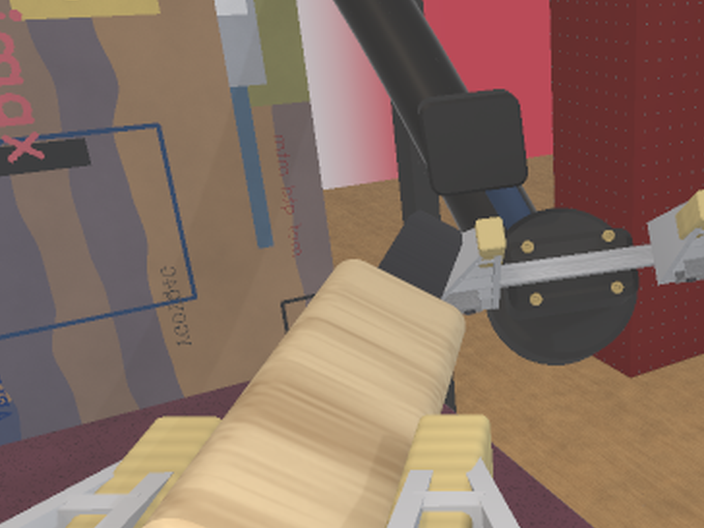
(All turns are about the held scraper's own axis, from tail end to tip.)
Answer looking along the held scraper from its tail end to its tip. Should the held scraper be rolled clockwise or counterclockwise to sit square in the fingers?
Counterclockwise
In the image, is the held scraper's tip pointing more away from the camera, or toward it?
Away
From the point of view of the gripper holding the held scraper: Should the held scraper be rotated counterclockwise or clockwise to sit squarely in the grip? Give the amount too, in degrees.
29.8° counterclockwise
